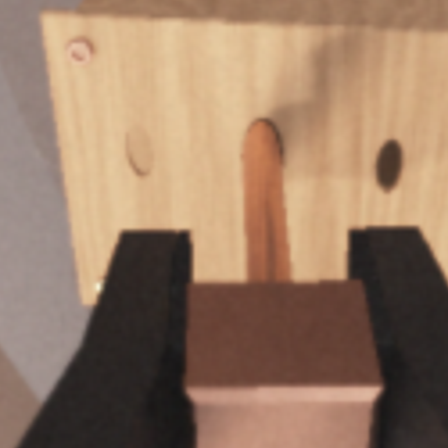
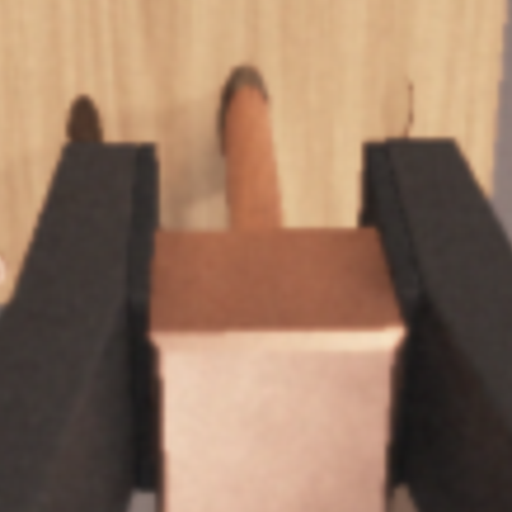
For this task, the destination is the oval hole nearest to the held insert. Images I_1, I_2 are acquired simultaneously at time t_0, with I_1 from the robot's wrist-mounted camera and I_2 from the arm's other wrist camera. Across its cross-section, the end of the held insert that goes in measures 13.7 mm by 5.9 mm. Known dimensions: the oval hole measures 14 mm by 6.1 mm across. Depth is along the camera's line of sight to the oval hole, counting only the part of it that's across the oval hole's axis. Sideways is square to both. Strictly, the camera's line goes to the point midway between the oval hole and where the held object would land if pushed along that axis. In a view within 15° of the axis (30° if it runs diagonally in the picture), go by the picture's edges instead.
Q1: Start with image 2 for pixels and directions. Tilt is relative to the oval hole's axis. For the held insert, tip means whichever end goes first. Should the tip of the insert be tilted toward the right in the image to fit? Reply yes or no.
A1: no

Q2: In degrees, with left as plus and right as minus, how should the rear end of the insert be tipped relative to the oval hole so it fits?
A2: -9°

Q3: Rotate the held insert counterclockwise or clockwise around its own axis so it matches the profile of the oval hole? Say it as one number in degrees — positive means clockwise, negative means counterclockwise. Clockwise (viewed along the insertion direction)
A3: 0

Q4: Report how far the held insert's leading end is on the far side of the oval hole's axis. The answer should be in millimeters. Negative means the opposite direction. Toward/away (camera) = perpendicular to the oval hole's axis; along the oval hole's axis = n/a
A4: 1.1
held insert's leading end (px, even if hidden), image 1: (260, 159)
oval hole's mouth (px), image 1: (262, 158)
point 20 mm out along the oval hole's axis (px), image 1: (246, 234)
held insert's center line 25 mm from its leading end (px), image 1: (267, 255)
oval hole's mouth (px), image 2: (243, 121)
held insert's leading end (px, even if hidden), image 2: (247, 137)
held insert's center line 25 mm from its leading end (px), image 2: (256, 232)
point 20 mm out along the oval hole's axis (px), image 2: (278, 185)
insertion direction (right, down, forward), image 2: [-0.16, -0.41, 0.90]
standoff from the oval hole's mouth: 2.4 mm
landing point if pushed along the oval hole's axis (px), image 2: (243, 130)
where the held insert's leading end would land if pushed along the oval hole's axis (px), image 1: (262, 151)

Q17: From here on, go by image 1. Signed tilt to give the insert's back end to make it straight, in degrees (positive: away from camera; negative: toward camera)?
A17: +3°

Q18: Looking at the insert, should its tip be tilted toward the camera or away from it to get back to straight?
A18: toward
